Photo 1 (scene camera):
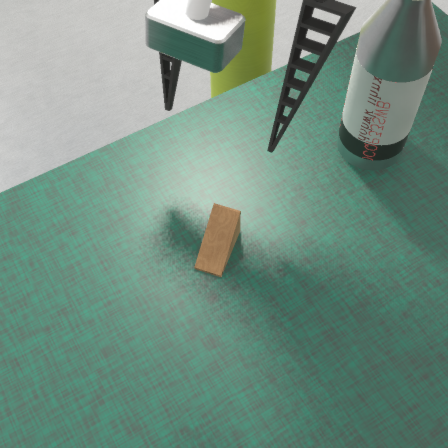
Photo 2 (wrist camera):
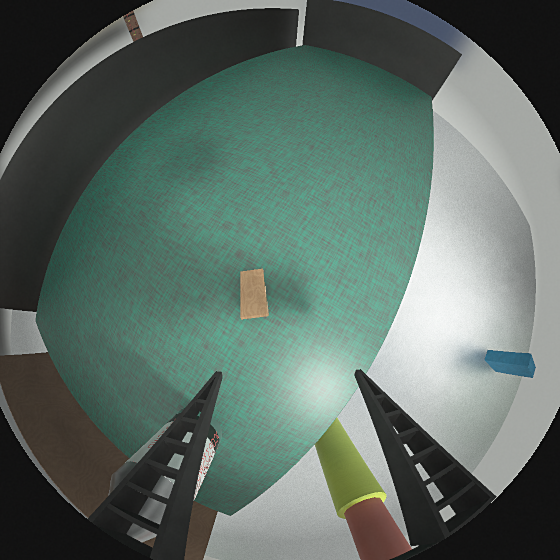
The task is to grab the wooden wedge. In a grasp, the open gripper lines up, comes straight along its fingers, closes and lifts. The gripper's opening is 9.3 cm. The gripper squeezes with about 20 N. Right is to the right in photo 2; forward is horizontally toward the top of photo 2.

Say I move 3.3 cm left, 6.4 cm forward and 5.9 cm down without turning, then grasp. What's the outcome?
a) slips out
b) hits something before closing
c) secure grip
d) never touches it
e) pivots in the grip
c

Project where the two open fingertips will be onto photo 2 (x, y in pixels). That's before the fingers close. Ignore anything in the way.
(206, 290) and (299, 291)

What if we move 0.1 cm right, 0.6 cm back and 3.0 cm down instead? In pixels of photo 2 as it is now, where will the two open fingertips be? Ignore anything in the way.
(232, 369) and (341, 368)

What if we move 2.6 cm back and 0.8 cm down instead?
(227, 402) and (348, 399)
